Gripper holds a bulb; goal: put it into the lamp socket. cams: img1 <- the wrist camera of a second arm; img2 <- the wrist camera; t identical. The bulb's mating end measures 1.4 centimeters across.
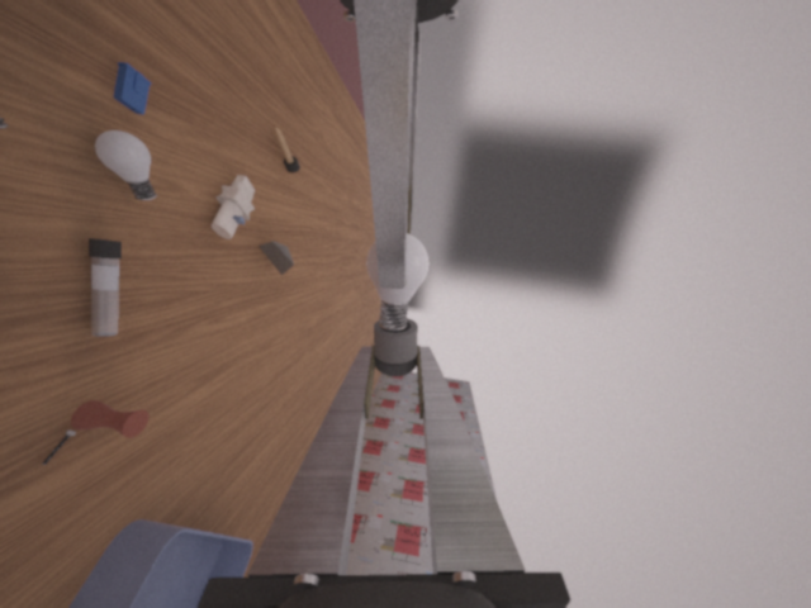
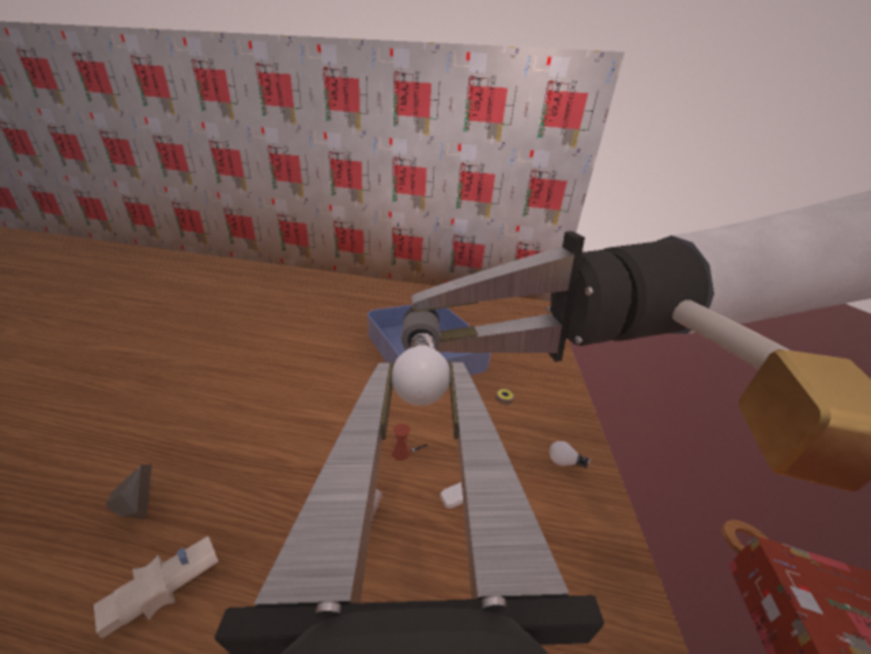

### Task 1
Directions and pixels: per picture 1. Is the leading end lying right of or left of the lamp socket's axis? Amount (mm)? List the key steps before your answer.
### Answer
Leading end at [392, 324], lamp socket at [395, 325]
Gap along the axis ≈ 1.1 mm
Pushed straight in, it lands at [392, 326]
Its miss has a component of 3.1 px left
Scale that way ≈ 2.01 px/mm
Offset = 3.1 / 2.01 = 1.5 mm
=> 1.5 mm left
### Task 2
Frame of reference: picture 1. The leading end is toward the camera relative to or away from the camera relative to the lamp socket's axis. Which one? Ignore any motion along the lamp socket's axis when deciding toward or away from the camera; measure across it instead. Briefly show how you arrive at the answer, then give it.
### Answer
Picture 1: leading end at [392, 324], lamp socket at [395, 325]
Picture 2: leading end at [423, 343], lamp socket at [420, 340]
Let g be the gap along the axis, d the offset away from picture 1's camera, and s the offset to the right in picture 1
s ≈ -1.5 mm
In picture 1 it looks 0.4 mm out along the axis: 0.9 g + 0.44 d = 0.4
In picture 2 it looks 1.4 mm across the axis (right is positive): -0.99 d - 0.15 s = 1.4
Solving: g = 1.0 mm, d = -1.2 mm
=> Toward
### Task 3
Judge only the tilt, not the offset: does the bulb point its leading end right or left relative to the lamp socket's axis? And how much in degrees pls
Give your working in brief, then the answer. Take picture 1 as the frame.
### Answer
Leading end at [392, 324]
10 mm back along its center line: [394, 306]
If it were straight, that would be at [392, 306]
The difference has a component of 1.7 px right
At about 2.07 px/mm, that's 1.7 / 2.07 = 0.8 mm
Its back end leans asin(0.8 / 10) = 5° that way, so its leading end points left
=> 5° left
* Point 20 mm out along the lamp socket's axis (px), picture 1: [395, 287]
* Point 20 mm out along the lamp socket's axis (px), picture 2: [420, 362]
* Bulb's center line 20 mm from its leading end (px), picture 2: [421, 363]
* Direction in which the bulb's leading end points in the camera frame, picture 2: [-0.01, -0.47, 0.88]
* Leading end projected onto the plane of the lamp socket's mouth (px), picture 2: [423, 342]
